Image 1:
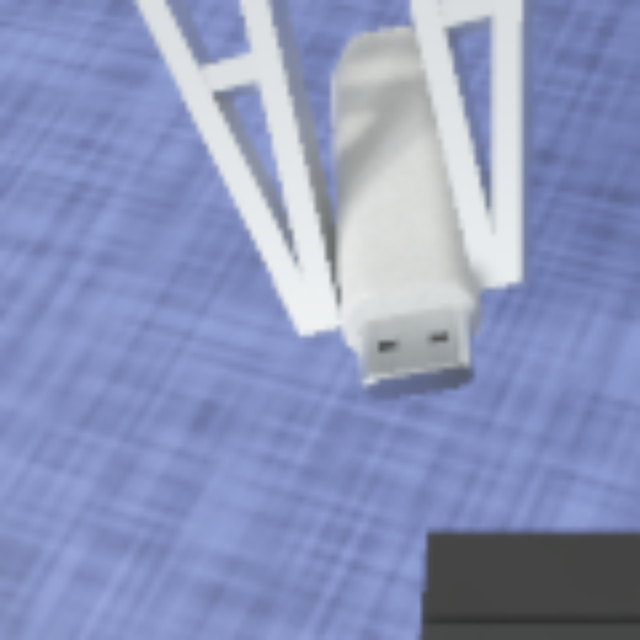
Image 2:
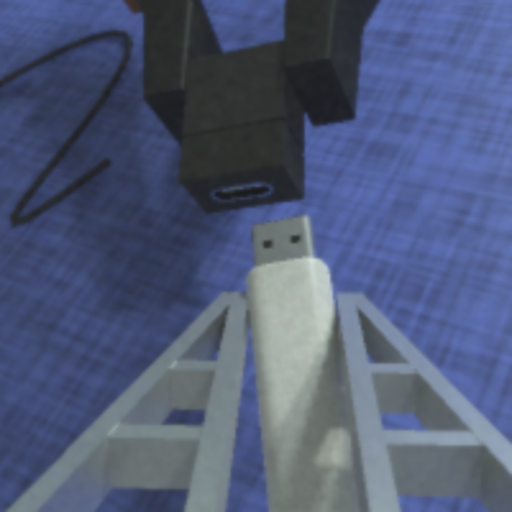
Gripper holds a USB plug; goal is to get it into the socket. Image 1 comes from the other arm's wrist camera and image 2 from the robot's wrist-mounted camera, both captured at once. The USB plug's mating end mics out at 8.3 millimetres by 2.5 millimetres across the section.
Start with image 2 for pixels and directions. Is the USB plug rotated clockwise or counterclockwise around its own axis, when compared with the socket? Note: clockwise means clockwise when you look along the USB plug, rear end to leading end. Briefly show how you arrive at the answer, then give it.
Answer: Across its leading end, its midline runs from (250, 228) to (311, 217)
Matched to the socket, that would run from (251, 230) to (310, 215)
So it's rolled about 7° clockwise
Final answer: Clockwise

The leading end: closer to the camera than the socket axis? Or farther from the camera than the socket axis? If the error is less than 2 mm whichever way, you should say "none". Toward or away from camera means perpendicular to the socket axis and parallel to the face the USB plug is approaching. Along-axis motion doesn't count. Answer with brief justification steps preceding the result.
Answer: Image 2: leading end at (280, 223), socket at (241, 192)
Image 1: leading end at (419, 383), socket at (546, 577)
Let g be the gap along the axis, d the offset away from image 2's camera, and s the offset to the right in image 2
s ≈ 5.6 mm
In image 2 it looks 3.8 mm out along the axis: 0.87 g + 0.5 d - 0.01 s = 3.8
In image 1 it looks 13.7 mm out along the axis: 0.75 g - 0.62 d - 0.23 s = 13.7
Solving: g = 10.8 mm, d = -11.1 mm
Final answer: Closer

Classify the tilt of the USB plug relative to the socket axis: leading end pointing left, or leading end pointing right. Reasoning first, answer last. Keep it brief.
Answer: Leading end at (280, 223)
30 mm back along its center line: (310, 455)
If it were straight, that would be at (276, 456)
The difference has a component of 34.1 px right
At about 8.81 px/mm, that's 34.1 / 8.81 = 3.9 mm
Its rear end leans asin(3.9 / 30) = 7° that way, so its leading end points left
Final answer: Left
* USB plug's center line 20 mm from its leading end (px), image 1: (403, 224)
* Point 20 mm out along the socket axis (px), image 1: (546, 382)
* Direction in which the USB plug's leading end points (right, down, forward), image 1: [0.12, 0.60, -0.79]
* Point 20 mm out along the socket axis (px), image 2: (235, 316)
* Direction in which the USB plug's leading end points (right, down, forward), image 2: [-0.08, -0.87, 0.48]
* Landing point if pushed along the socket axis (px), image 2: (282, 153)
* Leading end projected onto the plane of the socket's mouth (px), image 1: (410, 494)
